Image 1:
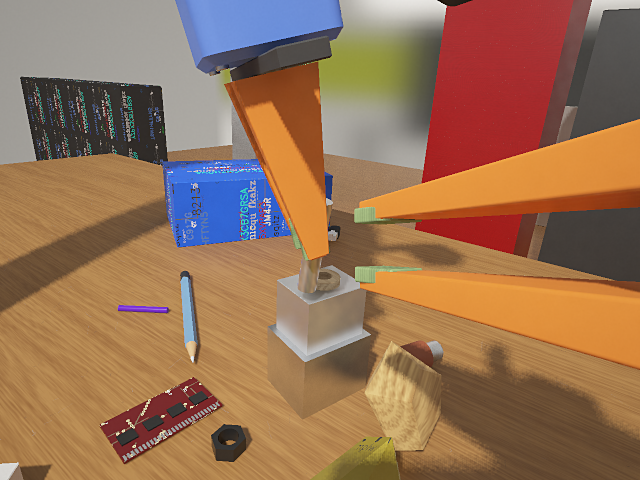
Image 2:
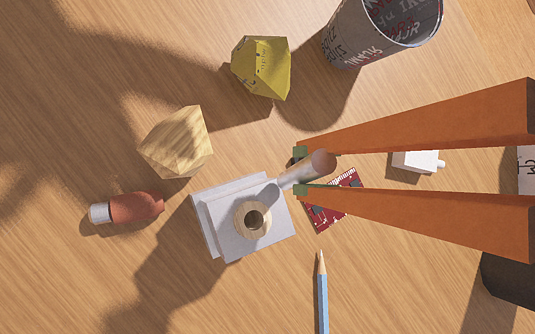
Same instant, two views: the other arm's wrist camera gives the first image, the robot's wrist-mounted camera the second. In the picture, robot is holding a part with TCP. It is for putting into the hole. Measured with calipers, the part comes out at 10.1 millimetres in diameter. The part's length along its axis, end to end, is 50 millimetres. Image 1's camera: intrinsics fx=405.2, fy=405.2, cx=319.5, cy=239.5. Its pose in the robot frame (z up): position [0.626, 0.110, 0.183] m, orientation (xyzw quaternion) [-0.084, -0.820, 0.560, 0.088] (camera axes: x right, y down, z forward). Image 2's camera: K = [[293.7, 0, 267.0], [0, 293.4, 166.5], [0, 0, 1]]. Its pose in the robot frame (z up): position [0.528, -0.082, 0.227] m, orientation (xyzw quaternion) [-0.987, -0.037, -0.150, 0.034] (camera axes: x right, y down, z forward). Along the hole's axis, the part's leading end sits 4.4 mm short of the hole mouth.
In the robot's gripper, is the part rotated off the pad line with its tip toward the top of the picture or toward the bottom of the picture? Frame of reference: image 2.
Down
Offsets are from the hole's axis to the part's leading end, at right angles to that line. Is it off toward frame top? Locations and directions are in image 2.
Yes
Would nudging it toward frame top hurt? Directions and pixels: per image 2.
Yes
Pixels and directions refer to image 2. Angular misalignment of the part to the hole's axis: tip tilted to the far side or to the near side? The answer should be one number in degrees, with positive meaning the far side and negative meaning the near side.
+6
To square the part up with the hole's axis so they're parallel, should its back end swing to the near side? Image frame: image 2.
No
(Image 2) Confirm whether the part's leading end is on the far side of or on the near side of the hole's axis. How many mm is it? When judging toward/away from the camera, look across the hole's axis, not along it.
12 mm to the far side
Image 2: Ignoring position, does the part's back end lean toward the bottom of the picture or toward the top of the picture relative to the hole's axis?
Up
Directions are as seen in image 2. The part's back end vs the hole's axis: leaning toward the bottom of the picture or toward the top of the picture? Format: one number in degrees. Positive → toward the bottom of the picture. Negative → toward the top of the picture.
-7
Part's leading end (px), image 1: (306, 287)
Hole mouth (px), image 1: (323, 275)
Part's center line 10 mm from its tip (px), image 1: (309, 271)
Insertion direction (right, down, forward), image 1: [-0.05, 0.93, 0.36]
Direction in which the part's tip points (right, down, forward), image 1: [-0.17, 0.88, 0.44]
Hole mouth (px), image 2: (253, 220)
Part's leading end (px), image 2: (286, 180)
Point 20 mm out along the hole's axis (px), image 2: (265, 225)
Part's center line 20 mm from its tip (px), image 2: (298, 174)
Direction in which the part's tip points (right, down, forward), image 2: [-0.22, 0.19, 0.96]
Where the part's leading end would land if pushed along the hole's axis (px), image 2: (283, 181)
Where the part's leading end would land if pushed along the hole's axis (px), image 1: (306, 294)
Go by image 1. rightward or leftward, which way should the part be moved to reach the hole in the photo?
rightward
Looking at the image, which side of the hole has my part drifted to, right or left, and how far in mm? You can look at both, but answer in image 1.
Left, 9 mm
